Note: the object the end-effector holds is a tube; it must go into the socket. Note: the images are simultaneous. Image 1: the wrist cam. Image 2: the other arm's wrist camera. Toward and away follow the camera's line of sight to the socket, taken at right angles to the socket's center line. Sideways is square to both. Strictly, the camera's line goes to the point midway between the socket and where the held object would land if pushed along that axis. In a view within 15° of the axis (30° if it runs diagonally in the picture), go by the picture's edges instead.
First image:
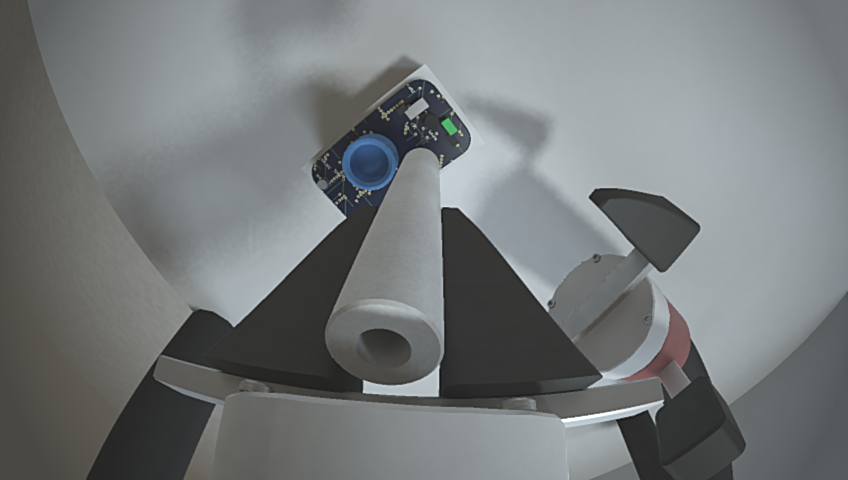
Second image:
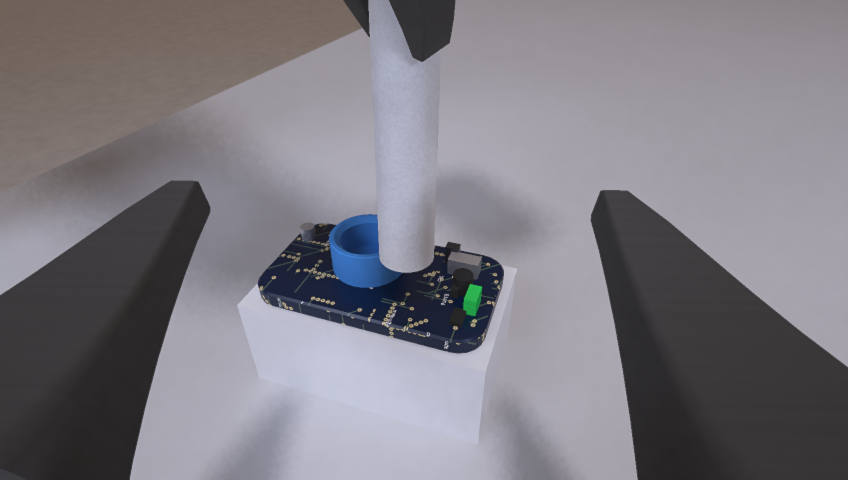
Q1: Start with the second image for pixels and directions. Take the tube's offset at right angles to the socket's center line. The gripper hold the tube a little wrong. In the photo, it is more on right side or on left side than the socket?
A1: Right side

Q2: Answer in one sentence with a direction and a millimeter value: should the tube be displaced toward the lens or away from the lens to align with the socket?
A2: It should be displaced 22.3 mm away from the lens.
